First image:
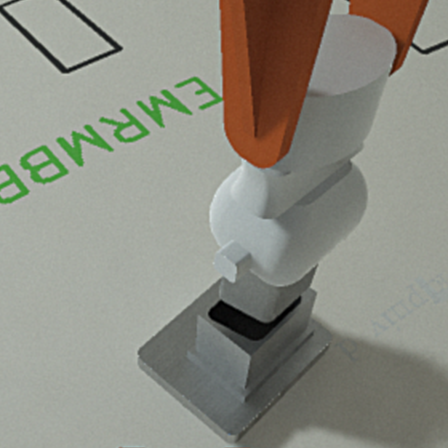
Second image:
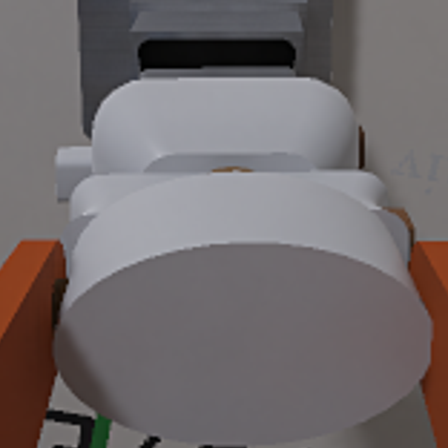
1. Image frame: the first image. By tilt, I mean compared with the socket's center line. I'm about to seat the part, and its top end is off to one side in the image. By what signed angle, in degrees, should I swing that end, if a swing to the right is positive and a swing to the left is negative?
-3°
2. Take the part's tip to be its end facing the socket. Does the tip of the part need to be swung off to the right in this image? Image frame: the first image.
Yes.
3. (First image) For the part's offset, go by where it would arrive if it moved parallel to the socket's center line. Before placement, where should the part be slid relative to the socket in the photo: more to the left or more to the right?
It should be slid more to the left.
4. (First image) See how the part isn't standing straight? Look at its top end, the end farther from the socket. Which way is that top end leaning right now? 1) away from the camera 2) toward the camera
1
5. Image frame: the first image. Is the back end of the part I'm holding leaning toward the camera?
No.
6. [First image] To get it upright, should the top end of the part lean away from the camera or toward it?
toward
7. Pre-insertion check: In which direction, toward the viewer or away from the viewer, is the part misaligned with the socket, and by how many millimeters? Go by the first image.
Toward the viewer, 0.9 mm
